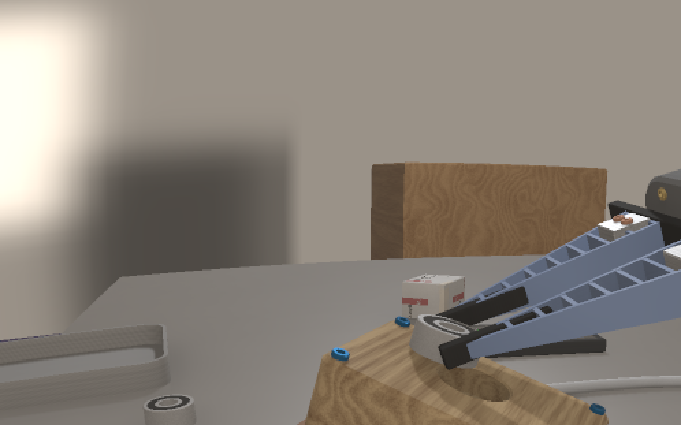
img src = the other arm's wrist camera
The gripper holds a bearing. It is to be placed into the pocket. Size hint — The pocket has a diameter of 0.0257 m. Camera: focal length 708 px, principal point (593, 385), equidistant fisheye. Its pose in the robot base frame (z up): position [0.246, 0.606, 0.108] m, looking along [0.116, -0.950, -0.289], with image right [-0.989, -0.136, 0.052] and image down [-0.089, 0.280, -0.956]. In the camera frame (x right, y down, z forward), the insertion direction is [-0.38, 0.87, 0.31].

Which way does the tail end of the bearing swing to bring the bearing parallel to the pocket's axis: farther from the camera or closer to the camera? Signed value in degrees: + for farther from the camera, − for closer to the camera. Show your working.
Leading end at (443, 354)
10 mm back along its center line: (451, 327)
If it were straight, that would be at (452, 328)
The difference has a component of 0.9 px farther from the camera
At about 0.91 px/mm, that's 0.9 / 0.91 = 1.0 mm
Its tail end leans asin(1.0 / 10) = 6° that way, so its leading end points closer to the camera
Answer: -6
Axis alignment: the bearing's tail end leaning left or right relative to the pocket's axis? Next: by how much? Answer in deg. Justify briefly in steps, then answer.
Leading end at (443, 354)
10 mm back along its center line: (451, 327)
If it were straight, that would be at (452, 328)
The difference has a component of 0.9 px left
At about 2.91 px/mm, that's 0.9 / 2.91 = 0.3 mm
Its tail end leans asin(0.3 / 10) = 2° that way, so its leading end points right
Answer: 2 deg left
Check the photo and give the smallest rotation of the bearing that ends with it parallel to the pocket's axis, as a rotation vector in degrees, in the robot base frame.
[-5, -3, -2]
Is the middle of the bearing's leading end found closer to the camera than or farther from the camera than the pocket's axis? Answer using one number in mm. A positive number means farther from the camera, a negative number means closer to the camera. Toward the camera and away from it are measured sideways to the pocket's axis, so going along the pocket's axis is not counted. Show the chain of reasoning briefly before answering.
Leading end at (443, 354), pocket at (474, 381)
Gap along the axis ≈ 1.7 mm
Pushed straight in, it lands at (441, 358)
Its miss has a component of 10.0 px farther from the camera
Scale that way ≈ 1.05 px/mm
Offset = 10.0 / 1.05 = 9.5 mm
Answer: 9.5
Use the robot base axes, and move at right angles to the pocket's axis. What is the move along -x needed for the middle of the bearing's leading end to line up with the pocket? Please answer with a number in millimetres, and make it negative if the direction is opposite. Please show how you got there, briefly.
Move right ≈ 13.4 mm, along [-0.92, -0.21, -0.33]
Move farther from the camera ≈ -9.5 mm, along [0.20, -0.98, 0.07]
x: 13.4 × -0.92 + -9.5 × 0.2 = -14.2 mm
Answer: 14.2
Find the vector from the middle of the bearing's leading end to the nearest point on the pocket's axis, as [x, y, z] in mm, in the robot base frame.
[-14.2, 6.5, -5.1]
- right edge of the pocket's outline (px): (510, 394)
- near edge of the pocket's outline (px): (470, 395)
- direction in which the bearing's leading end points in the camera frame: [-0.35, 0.91, 0.22]
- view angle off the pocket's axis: 69 deg
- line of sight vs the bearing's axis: 76 deg
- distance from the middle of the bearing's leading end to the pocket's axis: 16.4 mm
